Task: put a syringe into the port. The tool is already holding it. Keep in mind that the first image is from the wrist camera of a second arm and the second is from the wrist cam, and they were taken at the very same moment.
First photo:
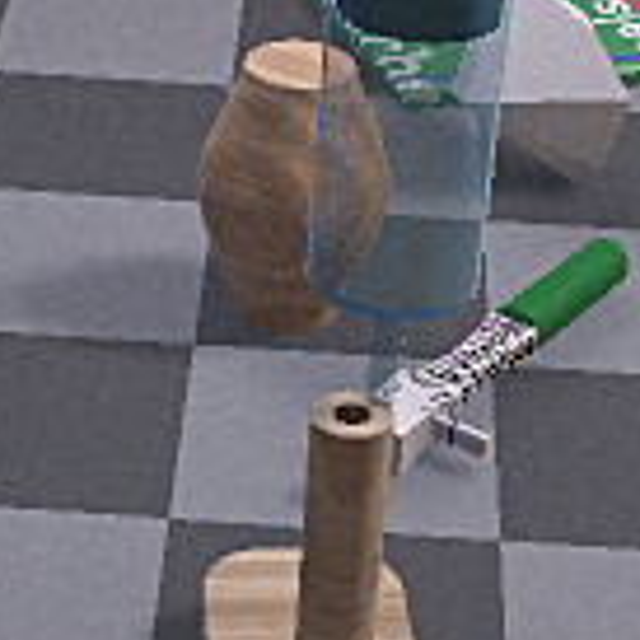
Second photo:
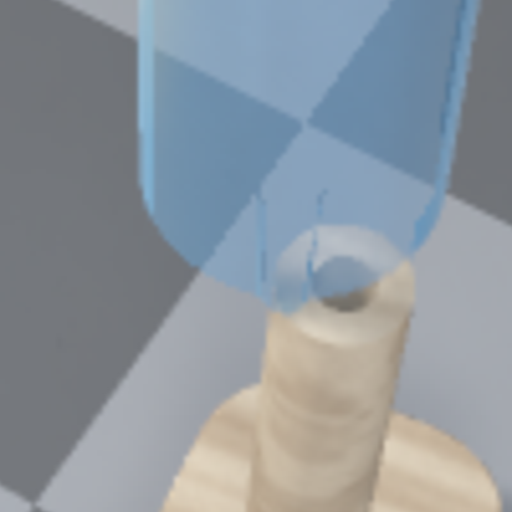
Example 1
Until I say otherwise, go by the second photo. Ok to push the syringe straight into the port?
No. Shift the syringe 4 mm right and 1 mm away from the camera. Then slide it straight in.

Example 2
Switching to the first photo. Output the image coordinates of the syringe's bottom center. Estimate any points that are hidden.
x=380, y=400

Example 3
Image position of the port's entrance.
x=352, y=414

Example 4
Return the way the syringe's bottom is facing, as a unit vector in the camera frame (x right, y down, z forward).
[-0.06, 0.84, 0.54]

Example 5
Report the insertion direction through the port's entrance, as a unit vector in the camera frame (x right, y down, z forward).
[-0.05, 0.82, 0.57]

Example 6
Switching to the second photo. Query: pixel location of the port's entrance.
x=344, y=283

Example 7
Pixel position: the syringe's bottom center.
x=283, y=292

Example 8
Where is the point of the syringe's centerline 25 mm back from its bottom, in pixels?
x=301, y=67

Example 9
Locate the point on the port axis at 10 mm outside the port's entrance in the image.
x=359, y=196

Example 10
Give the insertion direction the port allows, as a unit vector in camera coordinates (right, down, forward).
[-0.05, 0.60, 0.80]

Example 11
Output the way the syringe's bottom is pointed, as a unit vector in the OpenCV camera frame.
[-0.02, 0.58, 0.81]

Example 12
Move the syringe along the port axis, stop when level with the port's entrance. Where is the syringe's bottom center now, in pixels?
x=283, y=294

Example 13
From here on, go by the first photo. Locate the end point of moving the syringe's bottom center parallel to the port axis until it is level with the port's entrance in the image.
x=380, y=401

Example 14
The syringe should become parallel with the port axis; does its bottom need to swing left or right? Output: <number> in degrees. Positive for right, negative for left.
0
